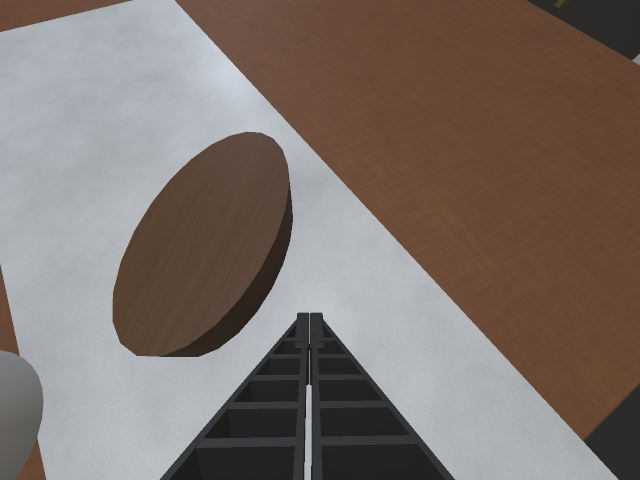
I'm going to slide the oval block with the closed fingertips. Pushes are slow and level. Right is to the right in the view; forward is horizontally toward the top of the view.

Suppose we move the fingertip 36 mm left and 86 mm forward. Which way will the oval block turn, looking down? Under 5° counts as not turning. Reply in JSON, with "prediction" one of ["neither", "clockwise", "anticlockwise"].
{"prediction": "anticlockwise"}

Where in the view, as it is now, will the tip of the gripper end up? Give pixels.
(254, 183)

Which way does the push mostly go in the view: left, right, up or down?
up

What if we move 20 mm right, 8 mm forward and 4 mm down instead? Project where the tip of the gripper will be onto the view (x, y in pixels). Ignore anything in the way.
(349, 314)

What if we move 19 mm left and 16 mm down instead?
(273, 332)
